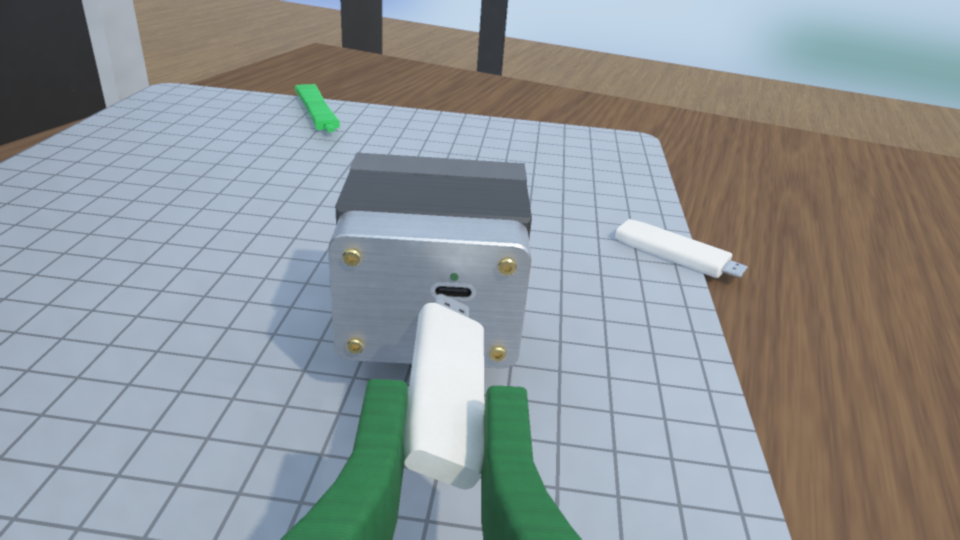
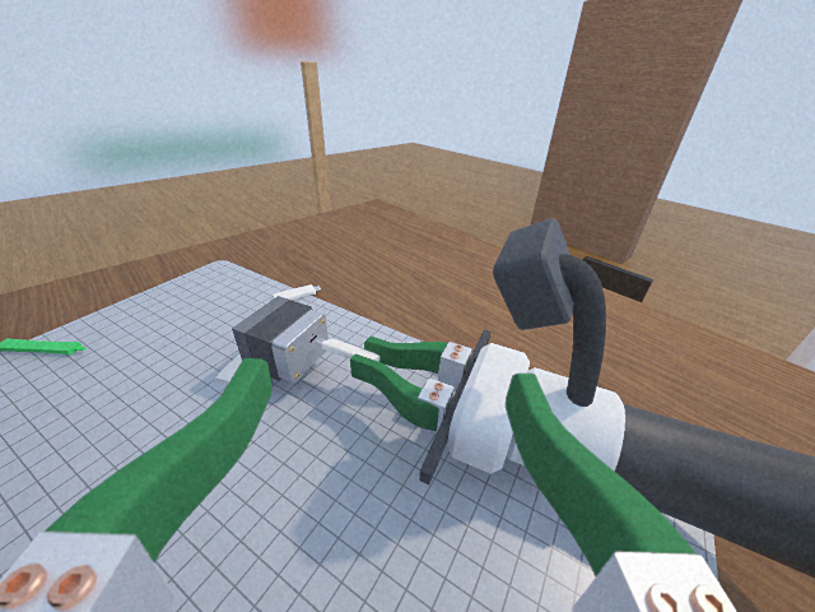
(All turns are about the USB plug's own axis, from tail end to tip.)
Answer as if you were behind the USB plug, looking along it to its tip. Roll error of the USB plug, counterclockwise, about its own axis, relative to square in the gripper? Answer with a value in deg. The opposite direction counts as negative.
-25
